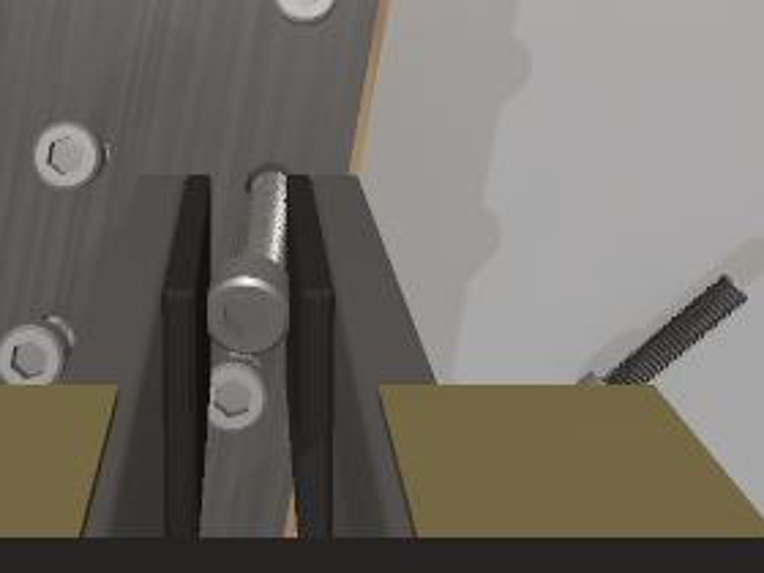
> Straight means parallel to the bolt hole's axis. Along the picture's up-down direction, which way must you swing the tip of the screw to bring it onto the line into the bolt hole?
Downward
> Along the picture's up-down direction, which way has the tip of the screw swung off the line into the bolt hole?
Upward
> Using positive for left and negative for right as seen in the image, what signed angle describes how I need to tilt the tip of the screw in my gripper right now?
4.0°
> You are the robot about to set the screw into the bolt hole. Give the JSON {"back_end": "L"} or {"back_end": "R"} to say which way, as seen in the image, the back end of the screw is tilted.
{"back_end": "L"}
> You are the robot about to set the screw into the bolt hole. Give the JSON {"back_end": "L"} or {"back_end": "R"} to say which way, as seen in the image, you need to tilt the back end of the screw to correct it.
{"back_end": "R"}
